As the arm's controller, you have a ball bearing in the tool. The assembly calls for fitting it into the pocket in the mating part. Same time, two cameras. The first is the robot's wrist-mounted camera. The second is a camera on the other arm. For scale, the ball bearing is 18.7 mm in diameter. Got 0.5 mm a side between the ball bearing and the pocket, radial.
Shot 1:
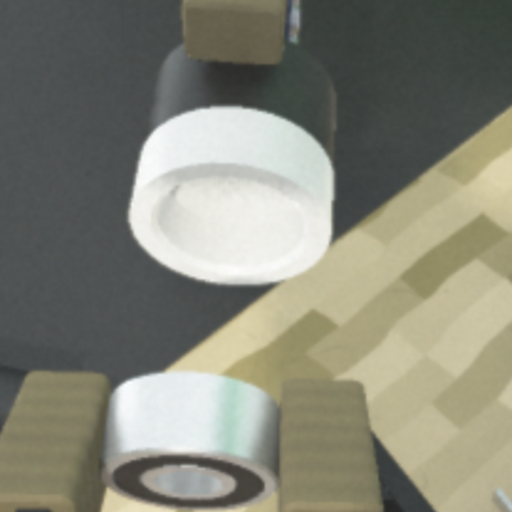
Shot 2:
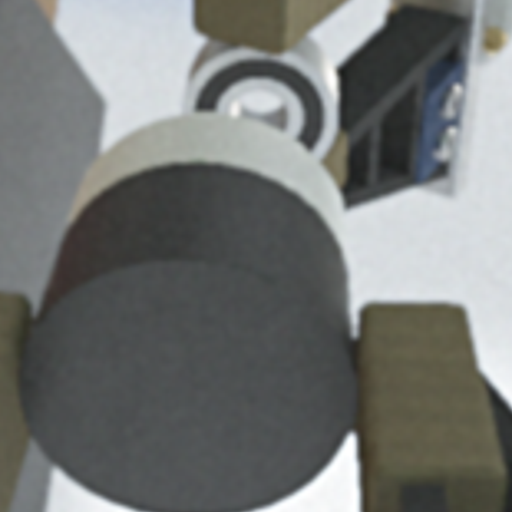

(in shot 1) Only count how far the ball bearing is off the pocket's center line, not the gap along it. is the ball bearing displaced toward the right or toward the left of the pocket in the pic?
toward the left
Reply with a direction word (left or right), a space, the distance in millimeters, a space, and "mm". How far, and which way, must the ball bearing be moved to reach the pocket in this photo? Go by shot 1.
right 1 mm
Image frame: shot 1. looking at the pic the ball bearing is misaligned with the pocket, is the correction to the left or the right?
to the right
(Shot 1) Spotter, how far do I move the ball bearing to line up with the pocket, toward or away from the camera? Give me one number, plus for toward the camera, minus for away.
-4 mm
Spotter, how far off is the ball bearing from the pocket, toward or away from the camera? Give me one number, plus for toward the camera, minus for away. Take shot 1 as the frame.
+4 mm
